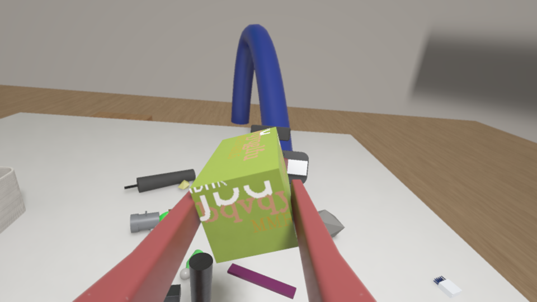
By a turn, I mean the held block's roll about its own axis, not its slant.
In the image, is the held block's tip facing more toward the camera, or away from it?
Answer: away
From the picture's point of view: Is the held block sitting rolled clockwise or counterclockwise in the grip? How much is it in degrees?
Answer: counterclockwise, 14°
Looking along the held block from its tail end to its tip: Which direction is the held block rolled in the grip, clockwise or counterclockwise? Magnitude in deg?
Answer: counterclockwise, 14°
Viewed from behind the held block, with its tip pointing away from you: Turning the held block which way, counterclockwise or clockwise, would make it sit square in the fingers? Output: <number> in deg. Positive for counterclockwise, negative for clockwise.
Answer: -14
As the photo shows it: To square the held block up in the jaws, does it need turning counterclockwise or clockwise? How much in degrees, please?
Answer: clockwise, 14°
